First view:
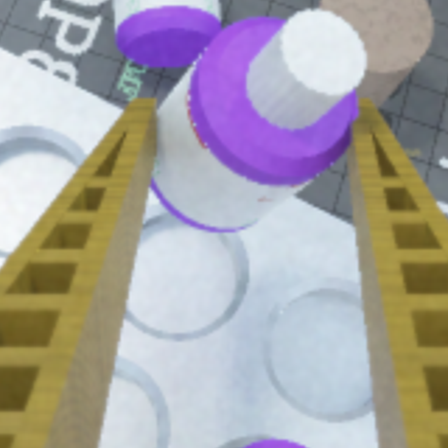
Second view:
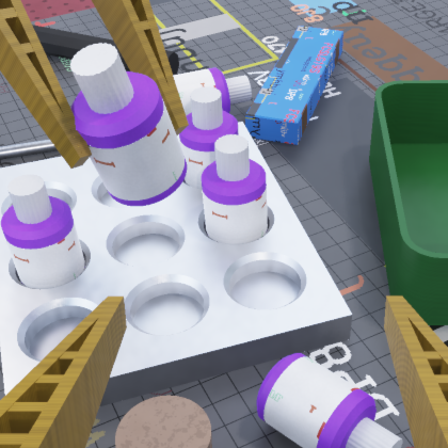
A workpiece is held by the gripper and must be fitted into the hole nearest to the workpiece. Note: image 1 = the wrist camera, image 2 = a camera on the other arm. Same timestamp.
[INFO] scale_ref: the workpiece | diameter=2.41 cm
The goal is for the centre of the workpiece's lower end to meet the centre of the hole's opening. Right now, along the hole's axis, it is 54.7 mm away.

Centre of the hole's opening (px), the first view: (178, 268)
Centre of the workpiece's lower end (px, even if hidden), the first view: (210, 164)
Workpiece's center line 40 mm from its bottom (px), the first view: (315, 60)
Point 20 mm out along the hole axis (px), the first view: (186, 241)
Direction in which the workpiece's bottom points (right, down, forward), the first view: [-0.40, 0.38, 0.83]
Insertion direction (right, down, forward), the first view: [-0.16, 0.39, 0.90]
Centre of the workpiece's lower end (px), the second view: (148, 179)
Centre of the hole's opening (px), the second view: (166, 303)
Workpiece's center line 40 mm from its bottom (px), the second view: (97, 67)
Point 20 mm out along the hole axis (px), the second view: (159, 261)
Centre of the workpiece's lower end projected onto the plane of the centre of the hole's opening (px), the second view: (170, 309)
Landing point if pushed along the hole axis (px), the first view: (182, 255)

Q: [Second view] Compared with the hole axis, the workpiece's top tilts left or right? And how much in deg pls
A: Left, 11 degrees

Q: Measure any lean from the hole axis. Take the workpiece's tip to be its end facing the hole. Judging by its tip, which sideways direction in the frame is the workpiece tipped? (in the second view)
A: Right

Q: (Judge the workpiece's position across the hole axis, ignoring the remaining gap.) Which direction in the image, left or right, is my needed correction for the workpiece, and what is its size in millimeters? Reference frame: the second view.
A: Left, 1 mm

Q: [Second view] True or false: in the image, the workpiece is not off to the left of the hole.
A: True

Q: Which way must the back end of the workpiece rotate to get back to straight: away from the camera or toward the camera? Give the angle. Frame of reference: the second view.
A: Away from the camera, 8°

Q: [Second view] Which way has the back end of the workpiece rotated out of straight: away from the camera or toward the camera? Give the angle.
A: Toward the camera, 8°

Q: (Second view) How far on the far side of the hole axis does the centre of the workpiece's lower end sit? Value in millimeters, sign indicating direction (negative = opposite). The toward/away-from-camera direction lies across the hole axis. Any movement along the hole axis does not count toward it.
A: -3

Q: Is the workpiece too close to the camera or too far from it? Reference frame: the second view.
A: Too close
